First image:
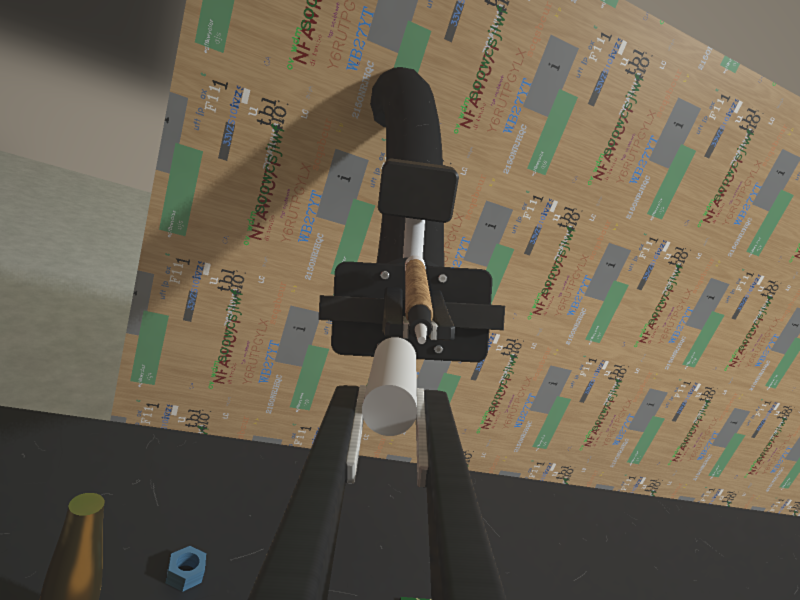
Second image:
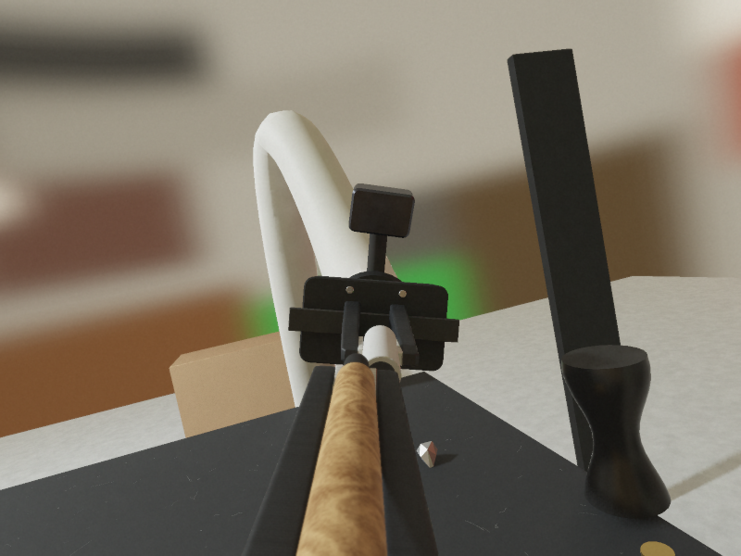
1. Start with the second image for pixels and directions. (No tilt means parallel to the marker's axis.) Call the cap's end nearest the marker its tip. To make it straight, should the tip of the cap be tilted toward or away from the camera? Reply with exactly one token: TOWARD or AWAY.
TOWARD

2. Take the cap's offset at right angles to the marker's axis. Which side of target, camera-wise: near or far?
Far.

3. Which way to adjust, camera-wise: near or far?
Near.

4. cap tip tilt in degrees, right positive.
-1.7

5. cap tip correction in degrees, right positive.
1.7

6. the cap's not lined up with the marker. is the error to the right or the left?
to the right
